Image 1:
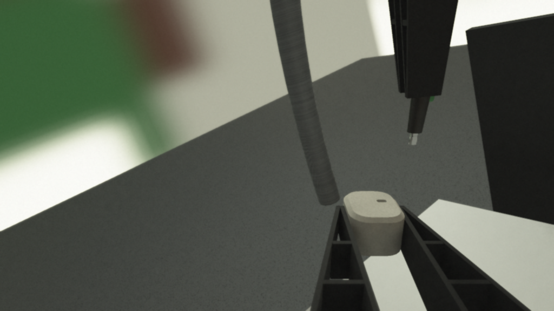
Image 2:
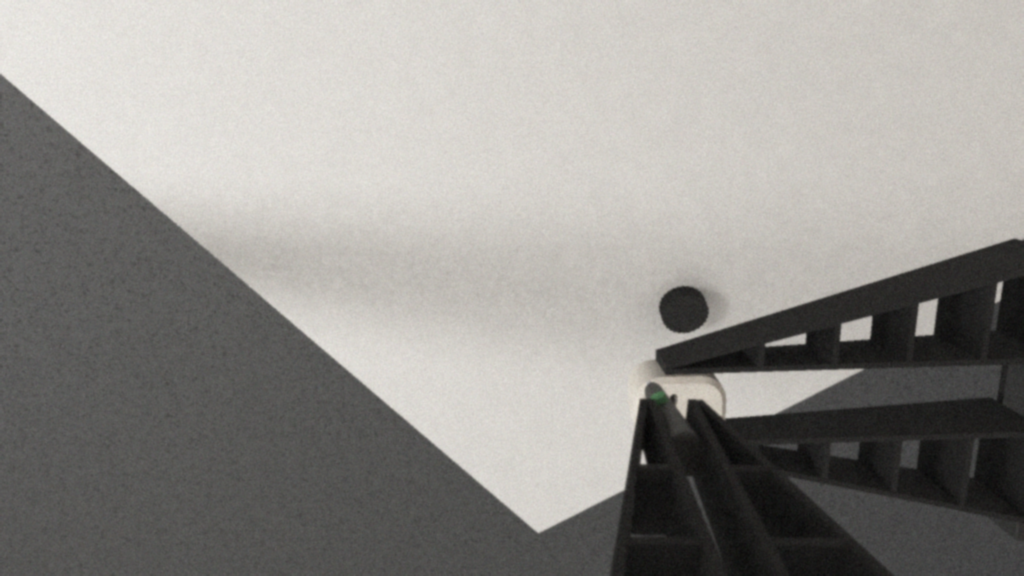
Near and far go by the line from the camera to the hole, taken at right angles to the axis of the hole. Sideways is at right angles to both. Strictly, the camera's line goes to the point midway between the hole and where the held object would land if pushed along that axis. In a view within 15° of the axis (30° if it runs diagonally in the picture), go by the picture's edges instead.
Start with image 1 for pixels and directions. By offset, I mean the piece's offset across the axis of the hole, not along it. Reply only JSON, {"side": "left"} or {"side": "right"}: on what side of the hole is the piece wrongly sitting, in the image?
{"side": "right"}
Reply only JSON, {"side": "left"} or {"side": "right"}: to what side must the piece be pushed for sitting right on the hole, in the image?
{"side": "left"}
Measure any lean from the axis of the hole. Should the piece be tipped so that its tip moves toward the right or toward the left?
Its tip should move toward the right.
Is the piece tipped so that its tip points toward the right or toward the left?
Its tip points toward the left.
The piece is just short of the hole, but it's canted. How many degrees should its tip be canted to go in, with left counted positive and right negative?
-3°
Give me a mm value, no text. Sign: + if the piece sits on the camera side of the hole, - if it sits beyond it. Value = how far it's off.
-14
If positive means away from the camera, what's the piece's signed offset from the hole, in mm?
+14 mm
